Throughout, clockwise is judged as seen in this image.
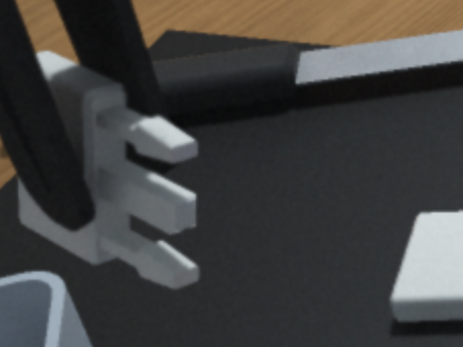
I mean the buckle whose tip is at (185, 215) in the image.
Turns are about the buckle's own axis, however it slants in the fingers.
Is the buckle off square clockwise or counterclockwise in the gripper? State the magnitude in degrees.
18° clockwise
